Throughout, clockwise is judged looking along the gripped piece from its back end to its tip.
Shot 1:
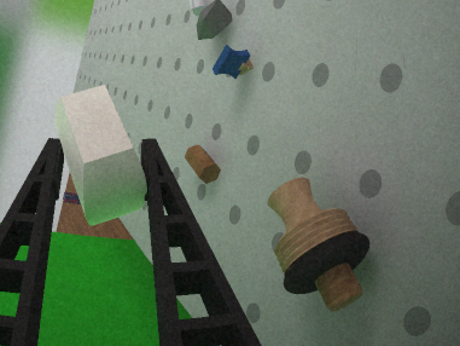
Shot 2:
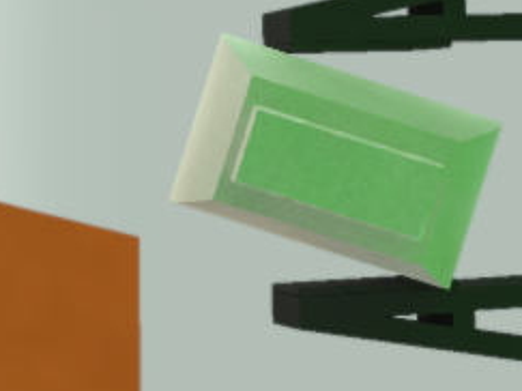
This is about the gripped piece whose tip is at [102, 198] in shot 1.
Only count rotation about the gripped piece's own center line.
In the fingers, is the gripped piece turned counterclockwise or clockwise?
counterclockwise
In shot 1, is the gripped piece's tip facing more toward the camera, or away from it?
away
